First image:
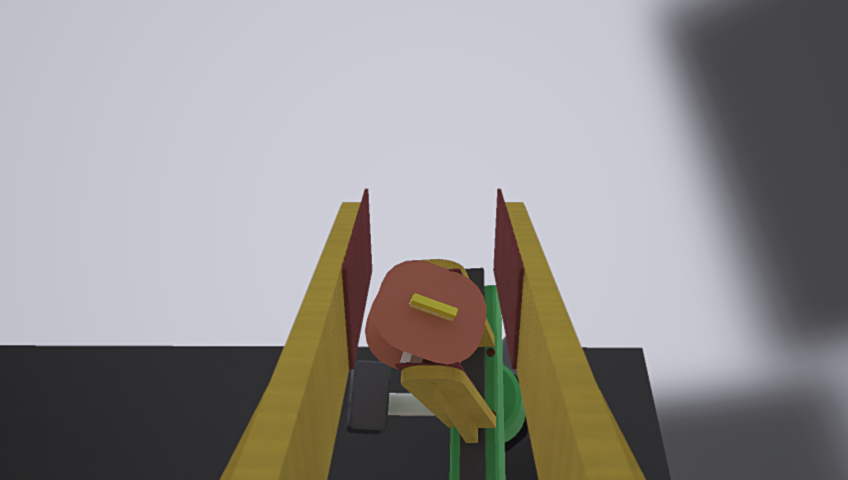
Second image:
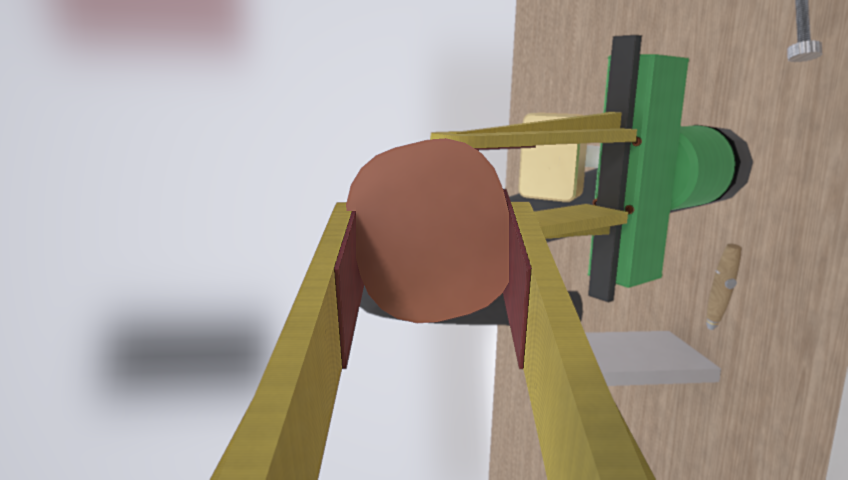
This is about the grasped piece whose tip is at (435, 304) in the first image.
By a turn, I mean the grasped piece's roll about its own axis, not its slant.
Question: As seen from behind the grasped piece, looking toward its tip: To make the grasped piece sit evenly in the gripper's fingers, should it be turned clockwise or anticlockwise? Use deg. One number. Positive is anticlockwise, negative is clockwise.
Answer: -13.9
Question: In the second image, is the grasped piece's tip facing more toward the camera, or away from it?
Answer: away
